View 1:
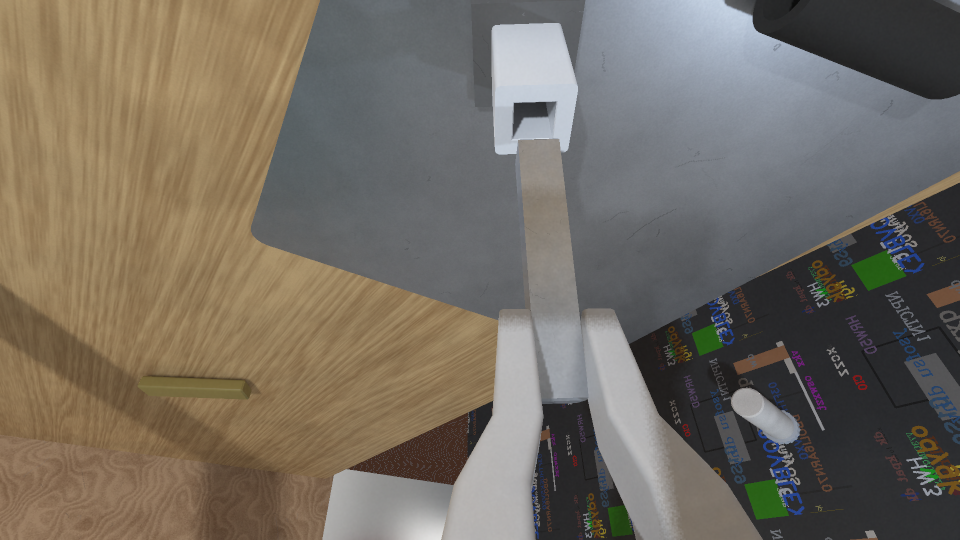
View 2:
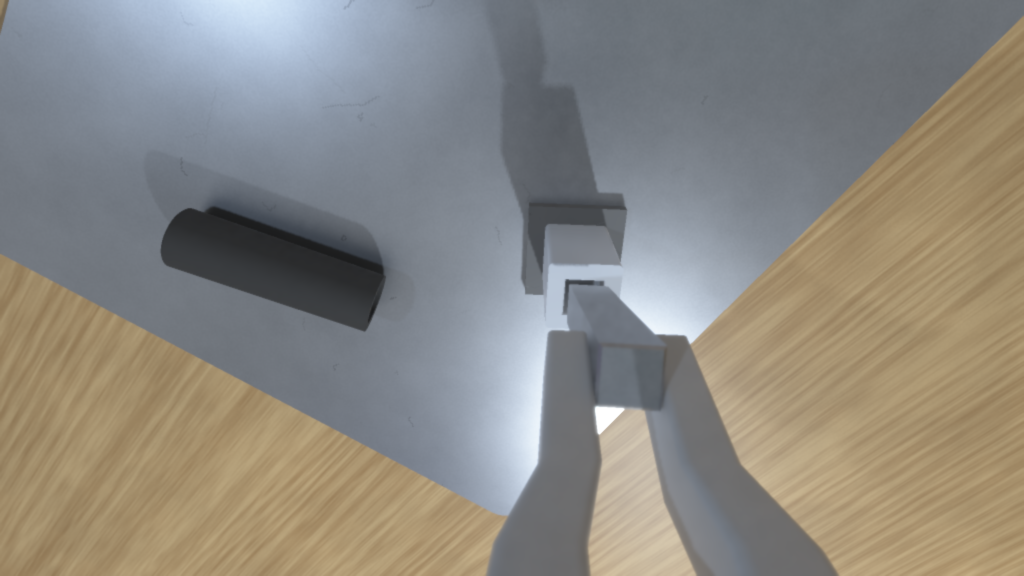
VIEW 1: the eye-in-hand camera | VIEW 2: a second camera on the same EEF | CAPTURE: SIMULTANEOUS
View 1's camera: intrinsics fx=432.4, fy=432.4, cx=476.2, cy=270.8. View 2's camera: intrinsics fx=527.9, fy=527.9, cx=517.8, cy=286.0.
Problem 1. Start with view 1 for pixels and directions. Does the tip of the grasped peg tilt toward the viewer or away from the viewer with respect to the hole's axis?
Toward
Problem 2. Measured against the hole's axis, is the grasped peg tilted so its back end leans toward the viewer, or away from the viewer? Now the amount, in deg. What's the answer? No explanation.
Away, 17°
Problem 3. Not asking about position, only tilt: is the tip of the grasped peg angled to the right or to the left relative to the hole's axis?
Right
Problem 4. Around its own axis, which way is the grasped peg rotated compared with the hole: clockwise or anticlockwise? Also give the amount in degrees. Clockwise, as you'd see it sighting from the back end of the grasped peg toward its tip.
Clockwise, 1°
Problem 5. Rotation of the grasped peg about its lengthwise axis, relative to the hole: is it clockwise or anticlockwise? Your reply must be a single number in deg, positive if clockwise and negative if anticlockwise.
1
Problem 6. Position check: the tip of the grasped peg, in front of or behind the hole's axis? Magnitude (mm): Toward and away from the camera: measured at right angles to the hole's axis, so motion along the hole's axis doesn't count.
Behind, 2.8 mm
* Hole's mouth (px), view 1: (533,121)
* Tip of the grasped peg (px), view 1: (536,150)
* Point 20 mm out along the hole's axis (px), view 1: (540,165)
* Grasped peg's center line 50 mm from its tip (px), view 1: (551,318)
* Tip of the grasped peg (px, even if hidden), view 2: (587,303)
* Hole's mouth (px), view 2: (583,297)
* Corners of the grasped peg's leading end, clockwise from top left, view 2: (570,286), (605,287), (602,321), (568,319)
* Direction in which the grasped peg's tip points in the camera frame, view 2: [0.02, -0.15, 0.99]
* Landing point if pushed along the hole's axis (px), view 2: (583,289)
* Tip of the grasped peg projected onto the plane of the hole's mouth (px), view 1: (533,129)
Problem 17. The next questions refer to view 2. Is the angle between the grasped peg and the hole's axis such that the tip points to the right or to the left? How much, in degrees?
Left, 4°
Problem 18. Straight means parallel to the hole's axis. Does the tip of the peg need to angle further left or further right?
Further right
